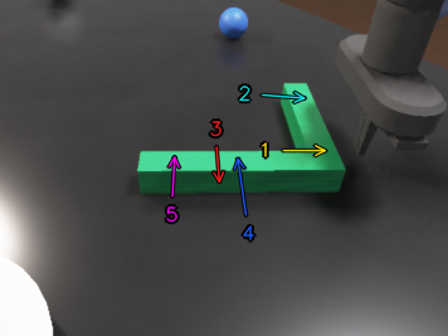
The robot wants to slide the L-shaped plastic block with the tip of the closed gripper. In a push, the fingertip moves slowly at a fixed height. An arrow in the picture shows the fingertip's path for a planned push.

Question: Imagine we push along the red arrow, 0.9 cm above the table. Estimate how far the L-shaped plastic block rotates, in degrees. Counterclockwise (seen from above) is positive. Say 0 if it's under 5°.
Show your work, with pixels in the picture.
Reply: The push goes from (216, 146) to (219, 181).
In the picture, it goes mostly down.
The center of mass is at (270, 149).
The push's line passes left of the center of mass.
Pushing down, left of the center of mass, turns it counterclockwise.
Answer: 14
